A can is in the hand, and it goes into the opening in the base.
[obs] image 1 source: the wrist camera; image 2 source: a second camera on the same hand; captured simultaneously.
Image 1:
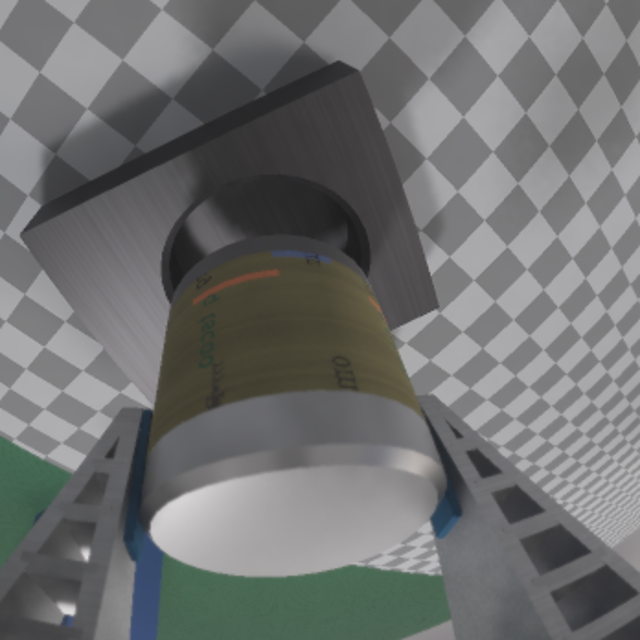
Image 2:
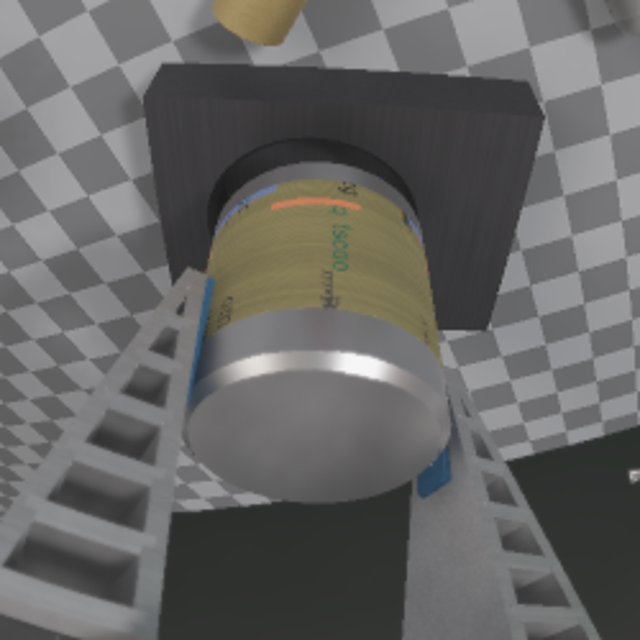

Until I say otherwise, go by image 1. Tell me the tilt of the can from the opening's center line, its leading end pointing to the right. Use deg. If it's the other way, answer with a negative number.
1

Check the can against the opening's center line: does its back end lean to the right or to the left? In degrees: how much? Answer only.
1° left

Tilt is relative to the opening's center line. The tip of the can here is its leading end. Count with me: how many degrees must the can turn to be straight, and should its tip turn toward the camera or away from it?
2 degrees, away from the camera.

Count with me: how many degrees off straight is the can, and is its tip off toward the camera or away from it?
2 degrees, toward the camera.

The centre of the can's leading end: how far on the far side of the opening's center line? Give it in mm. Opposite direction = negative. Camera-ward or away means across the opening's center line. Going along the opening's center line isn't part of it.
5.2

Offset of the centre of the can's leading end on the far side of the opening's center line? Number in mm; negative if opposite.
5.2

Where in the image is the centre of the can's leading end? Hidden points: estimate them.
(272, 317)

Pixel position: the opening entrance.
(267, 273)

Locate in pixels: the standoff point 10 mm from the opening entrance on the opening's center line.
(271, 296)

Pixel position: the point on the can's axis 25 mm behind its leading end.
(281, 396)

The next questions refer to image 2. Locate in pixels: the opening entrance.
(312, 227)

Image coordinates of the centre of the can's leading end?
(318, 243)

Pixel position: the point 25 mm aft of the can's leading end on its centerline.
(316, 321)

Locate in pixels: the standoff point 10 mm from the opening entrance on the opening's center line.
(309, 254)

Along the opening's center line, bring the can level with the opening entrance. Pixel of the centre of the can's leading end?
(320, 213)

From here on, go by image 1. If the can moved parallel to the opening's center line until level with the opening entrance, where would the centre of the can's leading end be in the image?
(267, 290)

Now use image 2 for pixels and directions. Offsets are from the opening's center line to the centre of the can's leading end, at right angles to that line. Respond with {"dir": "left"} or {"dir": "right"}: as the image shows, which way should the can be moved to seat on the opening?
{"dir": "left"}

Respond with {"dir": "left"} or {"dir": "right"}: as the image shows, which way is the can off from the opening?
{"dir": "right"}
